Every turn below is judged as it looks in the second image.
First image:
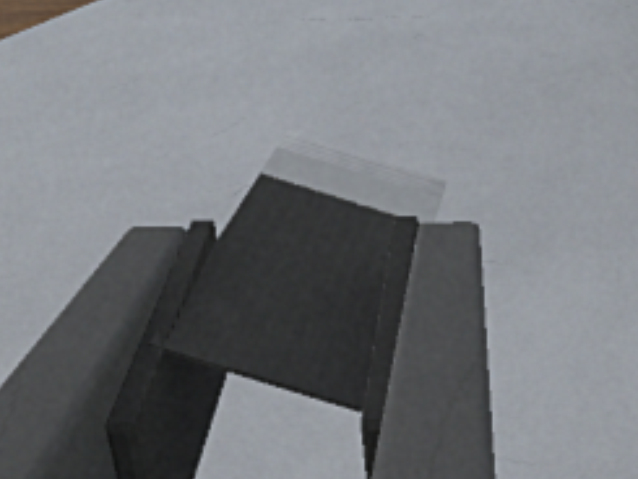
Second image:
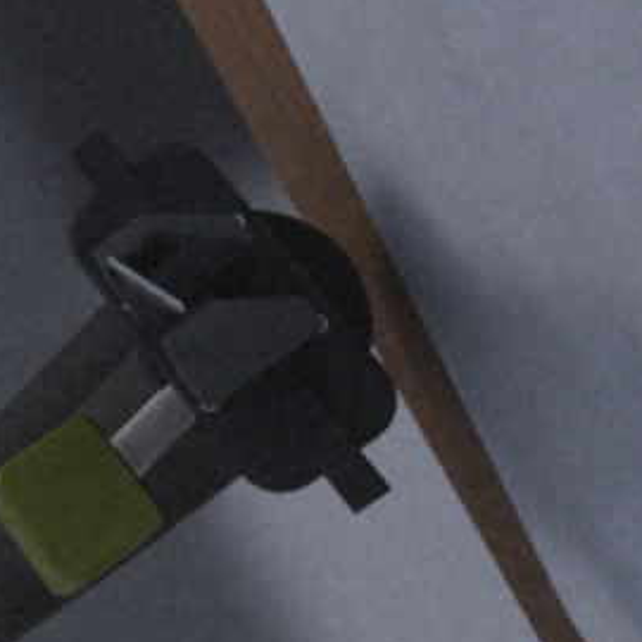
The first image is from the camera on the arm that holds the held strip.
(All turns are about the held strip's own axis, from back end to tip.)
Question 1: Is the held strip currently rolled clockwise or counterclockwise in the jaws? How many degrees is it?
19 degrees counterclockwise
